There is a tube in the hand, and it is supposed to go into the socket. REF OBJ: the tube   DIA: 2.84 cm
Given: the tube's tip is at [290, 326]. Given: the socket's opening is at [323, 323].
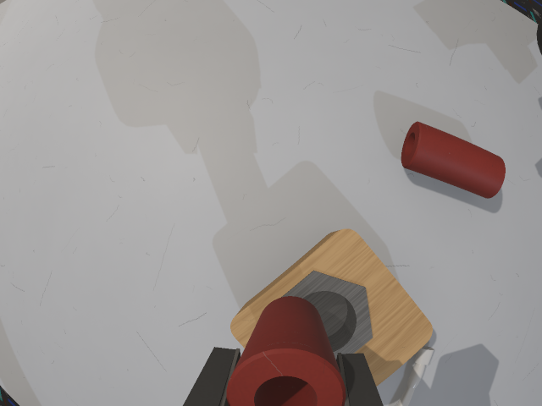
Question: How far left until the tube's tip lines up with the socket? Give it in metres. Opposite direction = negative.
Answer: -0.0148
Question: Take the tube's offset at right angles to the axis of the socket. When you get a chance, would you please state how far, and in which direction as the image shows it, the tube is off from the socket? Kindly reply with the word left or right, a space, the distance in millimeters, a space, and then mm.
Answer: left 14.8 mm
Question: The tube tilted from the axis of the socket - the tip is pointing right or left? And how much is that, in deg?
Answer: 0.0°
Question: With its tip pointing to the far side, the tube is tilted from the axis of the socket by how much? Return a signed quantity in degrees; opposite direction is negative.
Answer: 0.0
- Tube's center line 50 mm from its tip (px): [287, 378]
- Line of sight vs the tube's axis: 17.6°
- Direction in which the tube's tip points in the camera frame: [0.08, 0.14, 0.99]
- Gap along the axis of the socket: 0.0022 m
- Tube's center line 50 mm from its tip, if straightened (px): [287, 378]
